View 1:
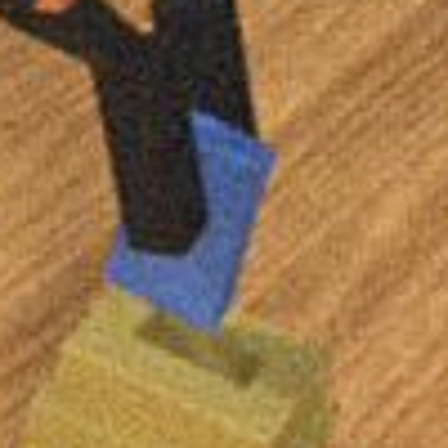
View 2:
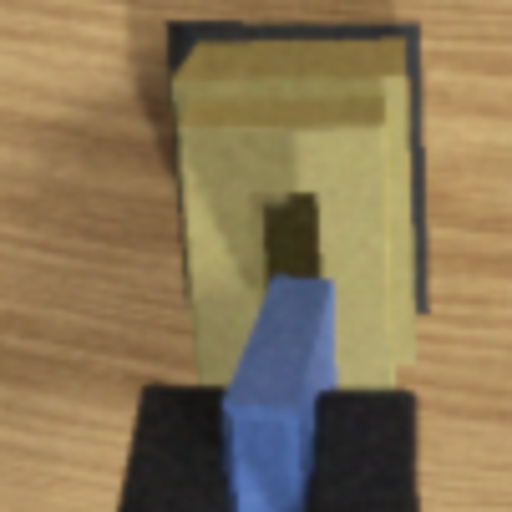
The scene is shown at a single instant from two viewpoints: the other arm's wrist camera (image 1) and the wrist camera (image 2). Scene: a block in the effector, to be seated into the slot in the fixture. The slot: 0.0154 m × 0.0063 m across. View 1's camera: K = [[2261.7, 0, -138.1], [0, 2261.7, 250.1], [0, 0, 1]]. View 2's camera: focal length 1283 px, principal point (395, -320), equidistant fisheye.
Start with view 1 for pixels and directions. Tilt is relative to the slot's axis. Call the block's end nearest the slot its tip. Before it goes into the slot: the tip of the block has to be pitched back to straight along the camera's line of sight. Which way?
Away from the lens

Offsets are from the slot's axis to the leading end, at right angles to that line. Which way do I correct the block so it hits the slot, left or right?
right

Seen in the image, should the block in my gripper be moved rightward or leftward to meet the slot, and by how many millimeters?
Rightward, 5.4 mm
